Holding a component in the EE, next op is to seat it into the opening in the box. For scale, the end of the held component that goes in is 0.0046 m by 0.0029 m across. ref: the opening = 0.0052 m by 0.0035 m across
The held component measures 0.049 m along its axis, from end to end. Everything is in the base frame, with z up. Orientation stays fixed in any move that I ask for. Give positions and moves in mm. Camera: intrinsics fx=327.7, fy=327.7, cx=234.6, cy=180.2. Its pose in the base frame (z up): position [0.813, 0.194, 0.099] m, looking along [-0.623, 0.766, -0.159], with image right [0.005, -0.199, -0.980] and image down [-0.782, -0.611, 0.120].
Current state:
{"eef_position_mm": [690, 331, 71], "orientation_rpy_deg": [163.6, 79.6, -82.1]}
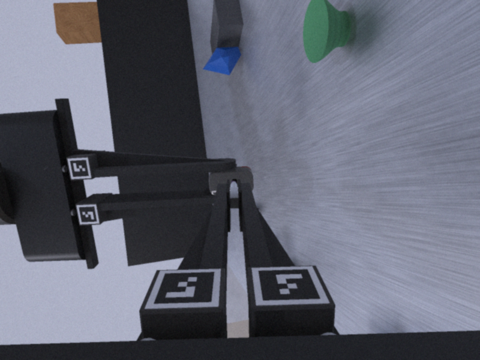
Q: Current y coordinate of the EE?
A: 331
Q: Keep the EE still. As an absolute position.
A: [690, 331, 71]
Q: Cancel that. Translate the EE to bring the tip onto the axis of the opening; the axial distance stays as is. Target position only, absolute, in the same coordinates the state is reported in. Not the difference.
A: [689, 330, 70]
